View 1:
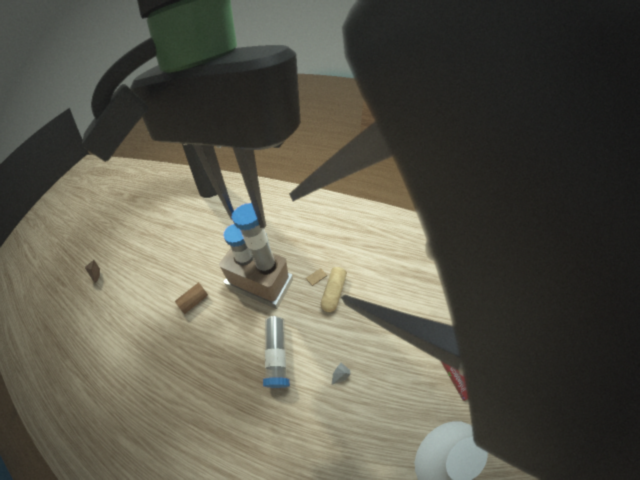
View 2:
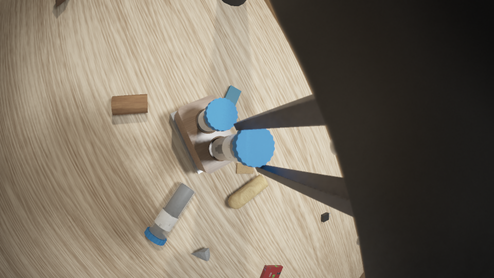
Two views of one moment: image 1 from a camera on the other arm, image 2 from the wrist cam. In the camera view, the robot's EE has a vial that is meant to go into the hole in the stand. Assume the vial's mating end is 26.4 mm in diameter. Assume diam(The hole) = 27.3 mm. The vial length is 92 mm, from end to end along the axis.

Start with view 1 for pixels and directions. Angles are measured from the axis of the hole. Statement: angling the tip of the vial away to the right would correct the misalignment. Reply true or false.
false
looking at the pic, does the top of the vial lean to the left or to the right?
left
